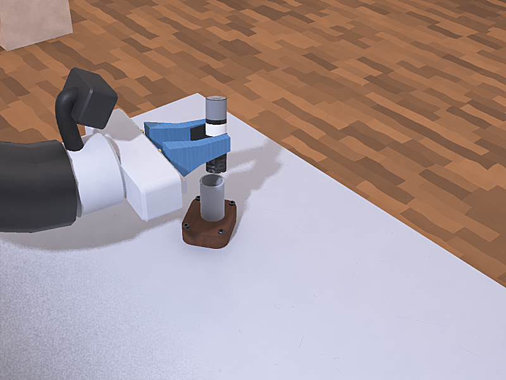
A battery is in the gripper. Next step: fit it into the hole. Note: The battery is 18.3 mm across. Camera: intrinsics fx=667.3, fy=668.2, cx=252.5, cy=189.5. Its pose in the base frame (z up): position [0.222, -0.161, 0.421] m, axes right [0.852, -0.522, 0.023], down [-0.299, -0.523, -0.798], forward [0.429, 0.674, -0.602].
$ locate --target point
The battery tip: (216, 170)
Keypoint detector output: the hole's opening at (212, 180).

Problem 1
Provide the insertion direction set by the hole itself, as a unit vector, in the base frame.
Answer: [0.00, 0.00, -1.00]

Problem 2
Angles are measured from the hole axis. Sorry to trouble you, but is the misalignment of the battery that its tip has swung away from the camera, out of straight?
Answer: No

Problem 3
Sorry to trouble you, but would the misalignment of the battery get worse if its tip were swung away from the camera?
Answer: No

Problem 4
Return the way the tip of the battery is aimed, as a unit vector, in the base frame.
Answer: [-0.16, -0.26, -0.95]

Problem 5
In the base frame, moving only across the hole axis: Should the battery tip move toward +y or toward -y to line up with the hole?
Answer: +y

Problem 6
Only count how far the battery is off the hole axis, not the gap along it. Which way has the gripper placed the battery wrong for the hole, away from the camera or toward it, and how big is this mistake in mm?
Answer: Toward the camera, 7.1 mm.

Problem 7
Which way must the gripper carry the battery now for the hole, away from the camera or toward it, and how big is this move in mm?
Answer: Away from the camera, 7.1 mm.
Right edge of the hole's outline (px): (222, 180)
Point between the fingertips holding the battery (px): (220, 134)
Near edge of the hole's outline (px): (212, 186)
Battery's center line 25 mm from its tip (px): (216, 143)
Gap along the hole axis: 15.8 mm
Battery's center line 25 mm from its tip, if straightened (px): (215, 146)
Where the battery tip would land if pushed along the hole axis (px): (216, 184)
